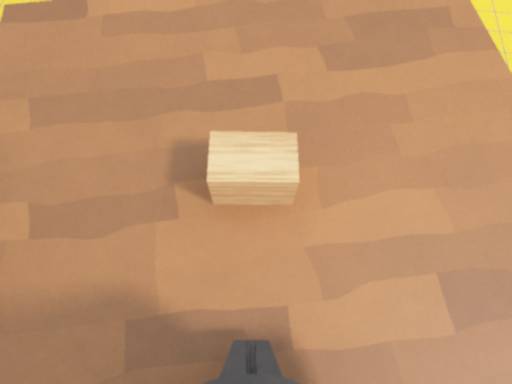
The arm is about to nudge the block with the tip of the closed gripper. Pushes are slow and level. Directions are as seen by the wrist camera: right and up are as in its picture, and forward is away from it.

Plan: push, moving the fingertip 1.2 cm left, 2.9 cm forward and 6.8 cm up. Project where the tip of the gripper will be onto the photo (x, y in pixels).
(229, 188)

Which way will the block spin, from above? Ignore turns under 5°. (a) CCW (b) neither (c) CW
c

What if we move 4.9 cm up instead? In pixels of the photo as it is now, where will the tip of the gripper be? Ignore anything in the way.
(251, 234)

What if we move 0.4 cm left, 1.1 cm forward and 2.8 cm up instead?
(242, 276)

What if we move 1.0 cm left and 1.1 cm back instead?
(224, 361)
